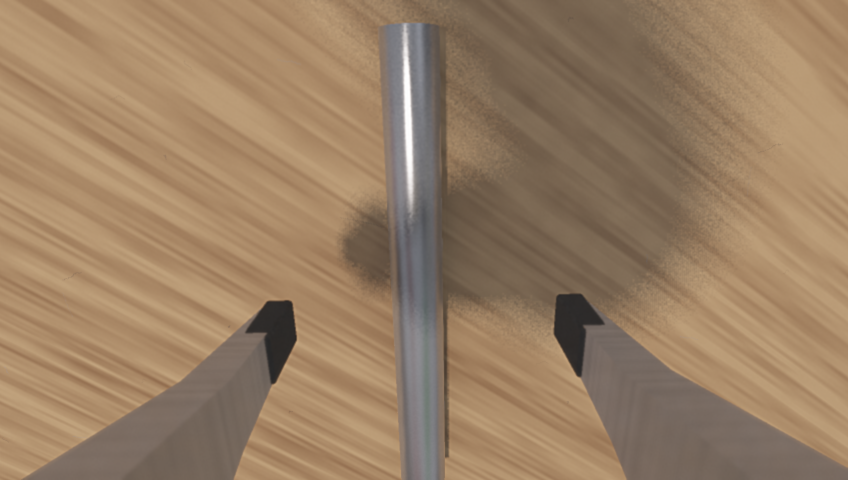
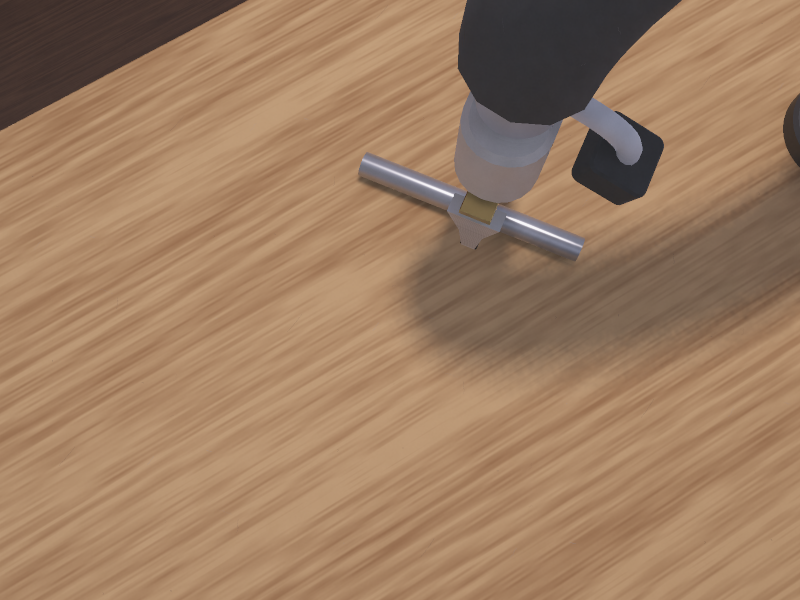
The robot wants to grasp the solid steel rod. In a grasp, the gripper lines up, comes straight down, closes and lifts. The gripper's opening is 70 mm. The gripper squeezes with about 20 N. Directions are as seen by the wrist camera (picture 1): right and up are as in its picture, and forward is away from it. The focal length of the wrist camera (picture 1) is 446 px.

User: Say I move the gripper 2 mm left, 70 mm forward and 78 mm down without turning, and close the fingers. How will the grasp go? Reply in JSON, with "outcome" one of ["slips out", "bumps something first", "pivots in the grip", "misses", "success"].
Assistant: {"outcome": "slips out"}

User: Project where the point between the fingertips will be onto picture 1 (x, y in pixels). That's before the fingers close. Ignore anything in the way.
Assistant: (420, 471)

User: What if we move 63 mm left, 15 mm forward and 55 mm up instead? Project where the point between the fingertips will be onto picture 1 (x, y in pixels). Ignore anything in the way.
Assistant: (216, 127)

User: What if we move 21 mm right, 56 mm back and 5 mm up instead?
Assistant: (574, 354)
